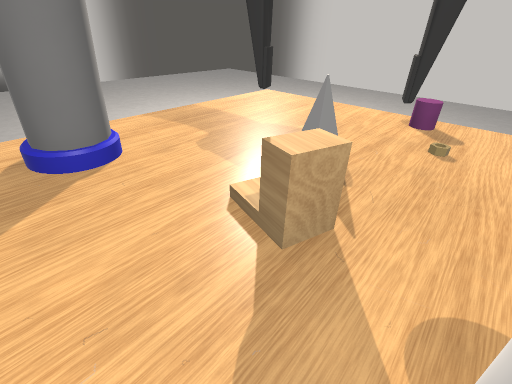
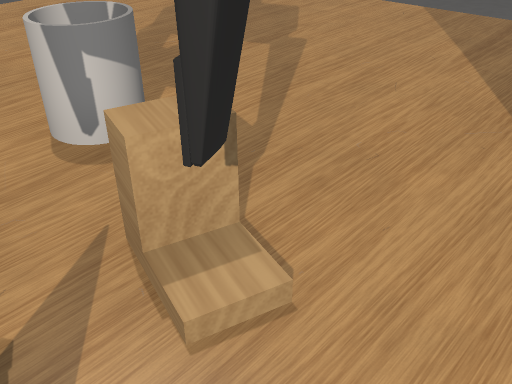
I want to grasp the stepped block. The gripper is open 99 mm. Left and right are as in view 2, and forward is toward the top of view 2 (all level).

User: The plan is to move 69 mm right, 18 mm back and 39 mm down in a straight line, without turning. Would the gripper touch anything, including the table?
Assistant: No.
